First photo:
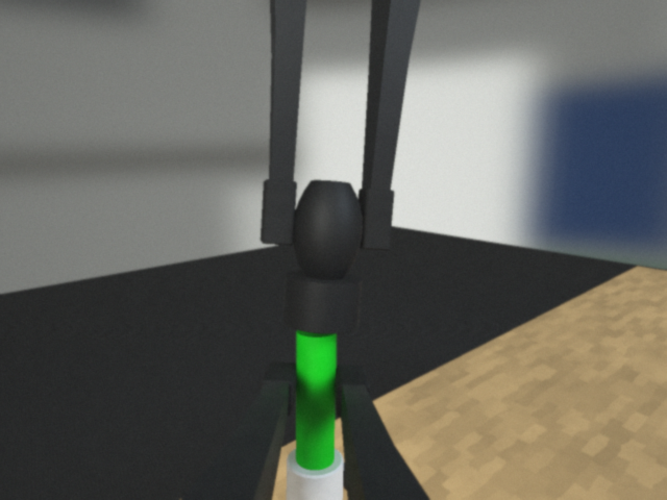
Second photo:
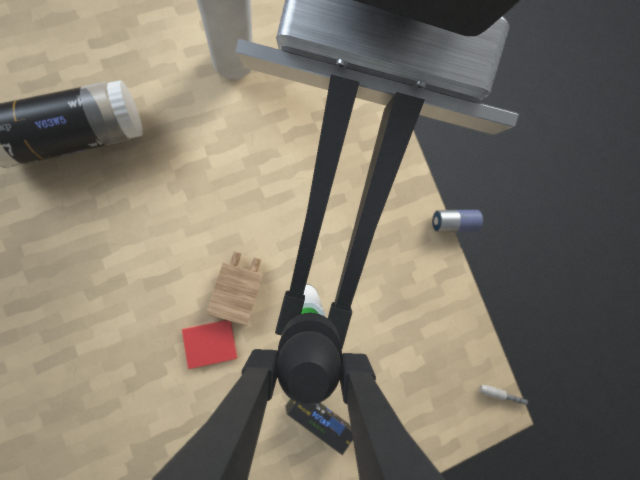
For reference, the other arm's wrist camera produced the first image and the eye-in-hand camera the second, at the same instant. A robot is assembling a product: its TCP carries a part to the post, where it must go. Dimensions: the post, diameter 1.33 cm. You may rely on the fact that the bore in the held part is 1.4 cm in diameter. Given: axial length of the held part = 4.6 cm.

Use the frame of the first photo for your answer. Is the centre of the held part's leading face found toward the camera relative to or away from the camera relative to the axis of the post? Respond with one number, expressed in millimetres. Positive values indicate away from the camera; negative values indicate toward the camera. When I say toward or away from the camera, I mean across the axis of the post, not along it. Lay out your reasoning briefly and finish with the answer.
The first photo: leading end at [320, 322], post at [316, 331]
The second photo: leading end at [310, 341], post at [311, 343]
Let g be the gap along the axis, d the offset away from the first photo's camera, and s the offset to the right in the first photo
s ≈ 1.3 mm
In the first photo it looks 2.9 mm out along the axis: 0.96 g + 0.29 d = 2.9
In the second photo it looks -1.0 mm out along the axis: 0.3 g + 0.88 d - 0.36 s = -1.0
Solving: g = 3.6 mm, d = -1.8 mm
Answer: -1.8
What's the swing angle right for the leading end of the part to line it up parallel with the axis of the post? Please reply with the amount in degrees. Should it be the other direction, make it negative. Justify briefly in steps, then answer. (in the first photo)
Leading end at [320, 322]
30 mm back along its center line: [327, 231]
If it were straight, that would be at [321, 231]
The difference has a component of 5.3 px right
At about 3.1 px/mm, that's 5.3 / 3.1 = 1.7 mm
Its rear end leans asin(1.7 / 30) = 3° that way, so its leading end points left
Answer: 3
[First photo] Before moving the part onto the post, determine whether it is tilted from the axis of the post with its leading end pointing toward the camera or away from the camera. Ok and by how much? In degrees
Away, 1°
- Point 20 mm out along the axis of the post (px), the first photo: [317, 272]
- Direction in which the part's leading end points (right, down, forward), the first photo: [-0.07, 0.99, 0.10]
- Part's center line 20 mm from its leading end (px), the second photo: [309, 356]
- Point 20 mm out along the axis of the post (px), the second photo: [314, 359]
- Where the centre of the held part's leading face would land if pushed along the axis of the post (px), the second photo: [309, 339]
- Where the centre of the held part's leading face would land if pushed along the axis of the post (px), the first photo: [320, 332]
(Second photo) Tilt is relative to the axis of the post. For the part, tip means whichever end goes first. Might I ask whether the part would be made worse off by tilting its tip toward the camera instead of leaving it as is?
No
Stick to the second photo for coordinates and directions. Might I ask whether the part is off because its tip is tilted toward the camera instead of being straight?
No
